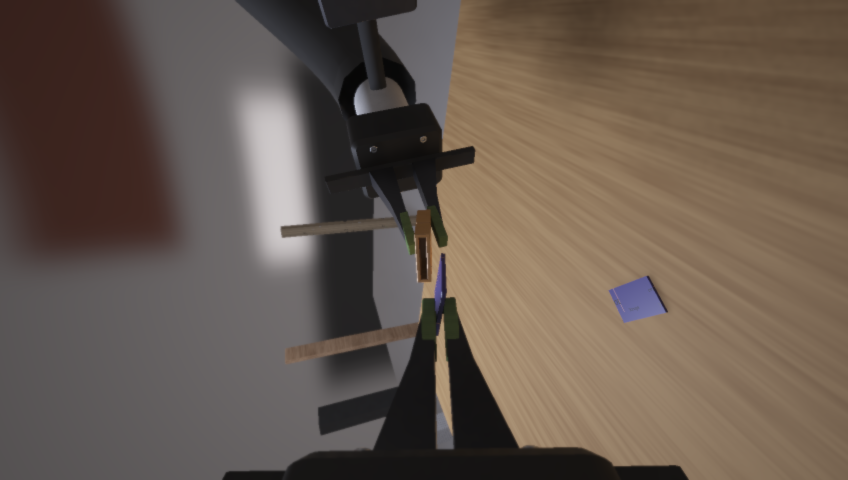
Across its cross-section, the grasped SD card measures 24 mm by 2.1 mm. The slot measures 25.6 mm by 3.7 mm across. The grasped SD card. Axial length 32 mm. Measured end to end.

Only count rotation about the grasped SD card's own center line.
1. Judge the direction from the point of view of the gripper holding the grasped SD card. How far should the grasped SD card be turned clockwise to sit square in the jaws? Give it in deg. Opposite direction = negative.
-10
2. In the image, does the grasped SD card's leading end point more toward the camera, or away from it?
away
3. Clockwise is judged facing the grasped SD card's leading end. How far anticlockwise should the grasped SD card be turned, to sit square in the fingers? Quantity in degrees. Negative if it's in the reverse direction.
-10
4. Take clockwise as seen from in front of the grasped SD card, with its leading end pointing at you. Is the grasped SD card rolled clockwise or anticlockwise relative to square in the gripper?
anticlockwise
